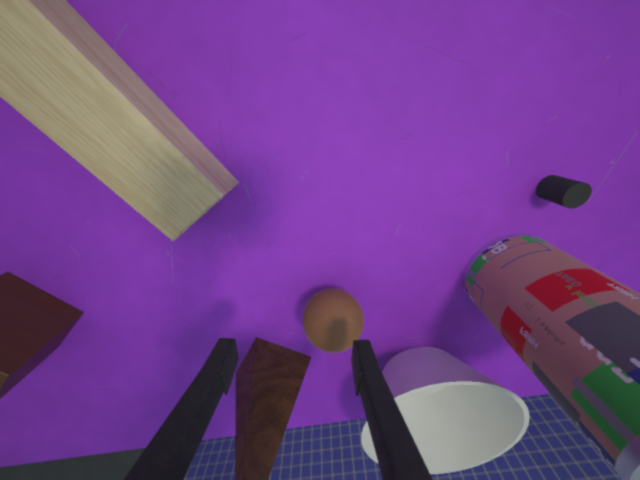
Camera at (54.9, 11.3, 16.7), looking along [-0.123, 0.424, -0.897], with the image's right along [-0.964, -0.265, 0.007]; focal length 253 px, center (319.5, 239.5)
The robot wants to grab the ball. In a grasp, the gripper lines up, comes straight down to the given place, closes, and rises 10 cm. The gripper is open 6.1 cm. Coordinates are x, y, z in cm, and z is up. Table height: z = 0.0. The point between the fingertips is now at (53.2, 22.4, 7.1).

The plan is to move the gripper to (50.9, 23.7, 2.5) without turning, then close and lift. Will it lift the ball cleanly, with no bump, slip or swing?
Yes

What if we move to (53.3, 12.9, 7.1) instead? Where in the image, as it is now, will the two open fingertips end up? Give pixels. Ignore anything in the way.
(265, 173) and (428, 176)

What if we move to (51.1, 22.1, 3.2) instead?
(284, 303) and (374, 304)
